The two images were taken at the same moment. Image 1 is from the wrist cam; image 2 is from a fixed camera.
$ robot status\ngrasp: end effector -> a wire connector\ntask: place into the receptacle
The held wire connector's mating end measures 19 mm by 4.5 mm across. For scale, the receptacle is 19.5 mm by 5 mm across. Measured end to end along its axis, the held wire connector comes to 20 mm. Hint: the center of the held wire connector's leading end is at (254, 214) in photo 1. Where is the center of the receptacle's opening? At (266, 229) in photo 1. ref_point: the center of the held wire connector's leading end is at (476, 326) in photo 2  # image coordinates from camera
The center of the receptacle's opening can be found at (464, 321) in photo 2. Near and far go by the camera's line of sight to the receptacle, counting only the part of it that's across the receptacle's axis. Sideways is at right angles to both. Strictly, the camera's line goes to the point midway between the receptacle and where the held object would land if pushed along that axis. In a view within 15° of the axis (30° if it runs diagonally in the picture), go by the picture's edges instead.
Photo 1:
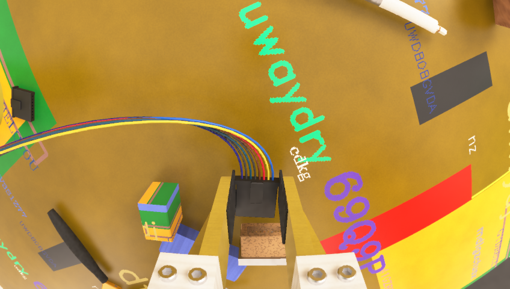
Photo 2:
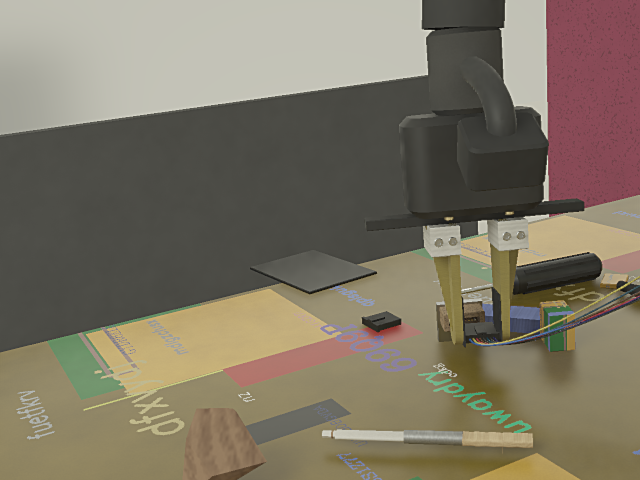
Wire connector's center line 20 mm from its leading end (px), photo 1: (257, 179)
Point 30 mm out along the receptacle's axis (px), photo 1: (267, 177)
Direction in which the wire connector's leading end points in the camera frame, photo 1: [-0.06, 0.93, 0.36]
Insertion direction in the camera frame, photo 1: [0.00, 0.94, 0.35]
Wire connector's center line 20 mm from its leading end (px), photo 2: (482, 338)
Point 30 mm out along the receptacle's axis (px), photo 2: (474, 340)
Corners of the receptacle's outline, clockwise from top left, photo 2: (448, 319), (480, 316), (480, 323), (449, 326)
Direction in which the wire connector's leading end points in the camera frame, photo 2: [0.03, -0.26, 0.96]
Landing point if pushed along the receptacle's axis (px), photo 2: (473, 320)
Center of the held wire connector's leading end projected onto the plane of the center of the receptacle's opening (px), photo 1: (255, 229)
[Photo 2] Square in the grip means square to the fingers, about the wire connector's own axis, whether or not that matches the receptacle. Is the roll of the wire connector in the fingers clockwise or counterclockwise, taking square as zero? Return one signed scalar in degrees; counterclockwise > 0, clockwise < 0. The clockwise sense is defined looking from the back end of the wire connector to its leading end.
0
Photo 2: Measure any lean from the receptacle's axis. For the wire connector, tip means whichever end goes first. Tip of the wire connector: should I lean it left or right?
Left.
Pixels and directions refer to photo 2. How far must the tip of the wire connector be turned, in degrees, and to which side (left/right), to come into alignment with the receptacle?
3 degrees, left
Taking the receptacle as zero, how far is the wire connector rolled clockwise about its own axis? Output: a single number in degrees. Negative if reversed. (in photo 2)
0
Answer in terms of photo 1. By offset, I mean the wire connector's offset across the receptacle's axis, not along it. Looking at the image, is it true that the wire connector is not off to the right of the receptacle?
Yes
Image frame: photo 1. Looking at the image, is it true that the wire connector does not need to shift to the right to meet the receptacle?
No
